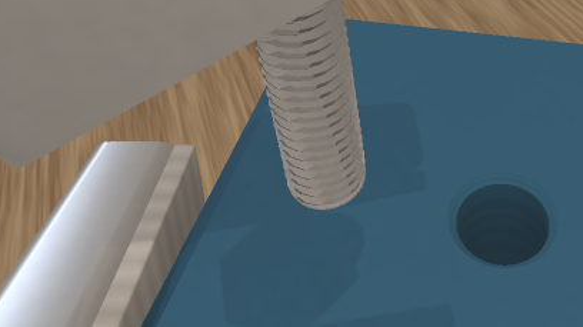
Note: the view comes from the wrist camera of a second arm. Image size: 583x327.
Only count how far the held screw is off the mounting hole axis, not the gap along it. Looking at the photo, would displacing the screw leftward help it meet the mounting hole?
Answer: No
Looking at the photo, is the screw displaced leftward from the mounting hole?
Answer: Yes
